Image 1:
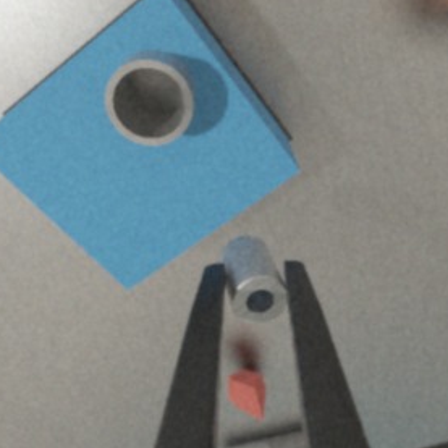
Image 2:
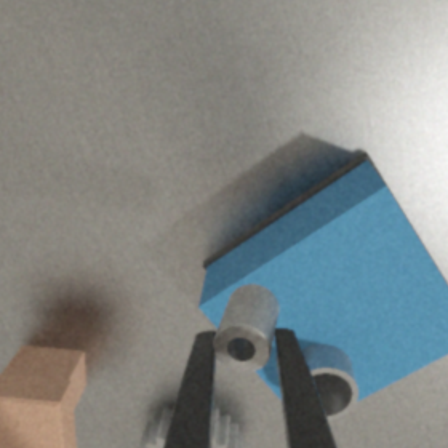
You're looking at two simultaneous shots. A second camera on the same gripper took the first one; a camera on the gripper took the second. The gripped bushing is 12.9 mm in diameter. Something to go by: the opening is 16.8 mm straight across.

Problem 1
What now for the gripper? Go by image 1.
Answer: Tilt the gripped bushing's rear end 7.3 deg left, pivoting on its leading end. Shift the gripped bushing 25.3 mm left and 34.1 mm to the near side. Then slide it straight in.
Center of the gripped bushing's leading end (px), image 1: [245, 258]
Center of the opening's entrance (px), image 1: [149, 104]
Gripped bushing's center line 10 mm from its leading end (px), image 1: [252, 279]
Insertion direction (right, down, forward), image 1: [-0.09, -0.46, 0.88]
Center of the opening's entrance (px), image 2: [324, 395]
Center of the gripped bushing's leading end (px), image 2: [253, 307]
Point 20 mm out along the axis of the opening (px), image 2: [332, 444]
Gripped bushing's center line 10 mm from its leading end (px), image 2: [247, 328]
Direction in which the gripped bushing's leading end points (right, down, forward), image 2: [0.14, -0.47, 0.87]
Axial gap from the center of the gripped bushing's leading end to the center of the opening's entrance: 10.8 mm
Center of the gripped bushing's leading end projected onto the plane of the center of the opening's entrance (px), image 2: [254, 286]
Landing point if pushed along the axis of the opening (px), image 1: [242, 237]
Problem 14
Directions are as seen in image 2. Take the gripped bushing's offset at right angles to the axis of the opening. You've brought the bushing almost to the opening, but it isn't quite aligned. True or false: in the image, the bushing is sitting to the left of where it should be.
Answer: True
